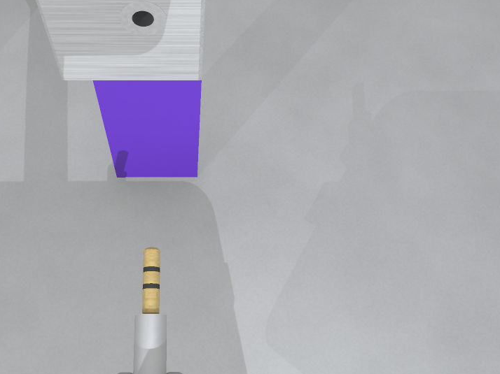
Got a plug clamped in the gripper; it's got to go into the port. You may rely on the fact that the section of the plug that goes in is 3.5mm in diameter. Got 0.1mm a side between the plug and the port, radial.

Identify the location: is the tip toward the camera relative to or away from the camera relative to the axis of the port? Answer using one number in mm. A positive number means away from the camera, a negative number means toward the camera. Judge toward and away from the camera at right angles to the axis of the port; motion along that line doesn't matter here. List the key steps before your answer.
Tip at (151, 248), port at (142, 18)
Gap along the axis ≈ 26.8 mm
Pushed straight in, it lands at (154, 140)
Its miss has a component of 117.9 px away from the camera
Scale that way ≈ 3.0 px/mm
Offset = 117.9 / 3.0 = 39.3 mm
Answer: 39.3
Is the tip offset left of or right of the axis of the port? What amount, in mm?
right, 3.0 mm
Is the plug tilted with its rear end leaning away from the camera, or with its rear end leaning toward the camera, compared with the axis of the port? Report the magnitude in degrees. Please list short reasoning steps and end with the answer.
If it were straight, the plug would be seen about 70° from end-on
It's seen about 76° from end-on
Its rear end leans 76 - 70 = 6° away from the camera, so its tip points toward the camera
Answer: away, 6°
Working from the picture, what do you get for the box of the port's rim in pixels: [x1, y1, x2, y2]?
[131, 10, 153, 26]
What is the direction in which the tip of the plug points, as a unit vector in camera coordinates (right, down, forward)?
[-0.01, -0.94, 0.34]
